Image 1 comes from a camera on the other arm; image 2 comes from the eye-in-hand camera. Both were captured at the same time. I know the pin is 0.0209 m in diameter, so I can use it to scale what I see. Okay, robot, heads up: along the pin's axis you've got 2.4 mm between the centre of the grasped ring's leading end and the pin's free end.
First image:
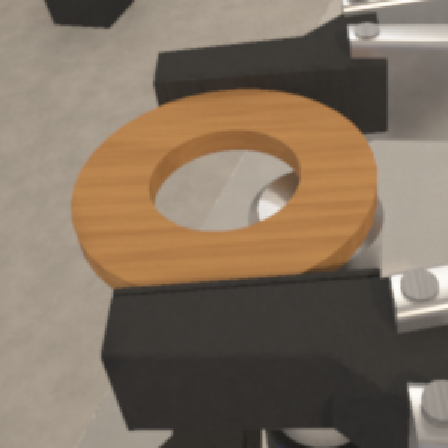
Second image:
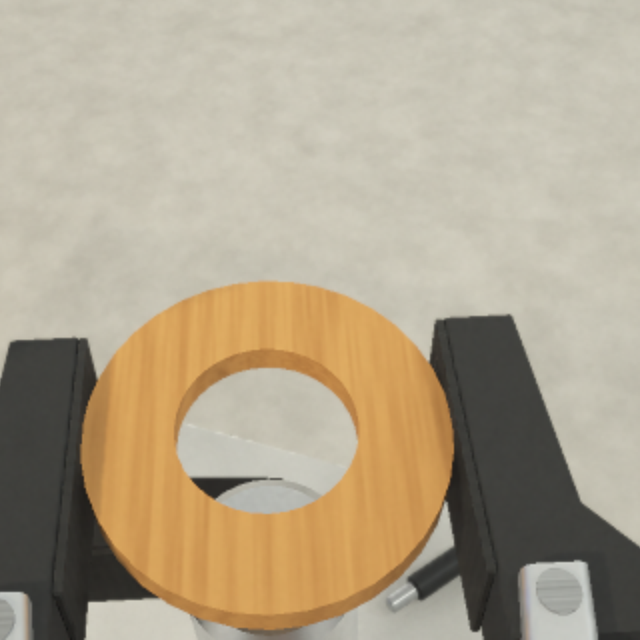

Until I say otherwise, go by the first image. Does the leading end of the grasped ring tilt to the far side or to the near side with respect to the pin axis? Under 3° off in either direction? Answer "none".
none
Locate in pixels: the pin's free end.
[315, 206]
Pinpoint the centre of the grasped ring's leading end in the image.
[228, 197]
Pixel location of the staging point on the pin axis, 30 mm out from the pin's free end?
[308, 39]
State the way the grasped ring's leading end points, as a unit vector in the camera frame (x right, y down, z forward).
[0.05, 0.78, 0.63]
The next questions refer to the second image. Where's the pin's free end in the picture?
[268, 556]
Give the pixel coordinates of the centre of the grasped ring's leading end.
[267, 444]
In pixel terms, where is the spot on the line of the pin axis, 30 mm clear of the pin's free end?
[250, 422]
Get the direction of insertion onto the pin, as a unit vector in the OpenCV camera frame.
[0.07, 0.71, 0.70]
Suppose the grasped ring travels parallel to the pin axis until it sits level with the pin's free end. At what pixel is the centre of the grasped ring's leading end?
[268, 453]
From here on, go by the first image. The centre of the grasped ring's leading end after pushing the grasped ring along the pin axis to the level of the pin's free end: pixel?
[230, 208]
